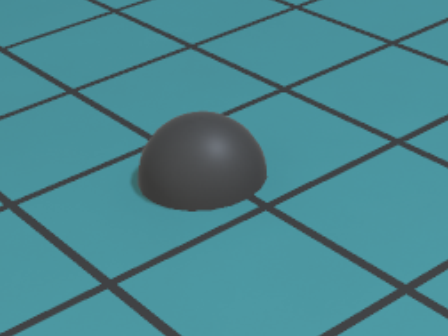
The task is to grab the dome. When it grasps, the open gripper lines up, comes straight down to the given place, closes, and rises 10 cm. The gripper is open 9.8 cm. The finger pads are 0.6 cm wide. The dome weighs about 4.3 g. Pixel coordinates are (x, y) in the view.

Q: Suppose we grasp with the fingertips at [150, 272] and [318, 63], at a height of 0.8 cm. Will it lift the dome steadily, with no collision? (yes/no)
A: no
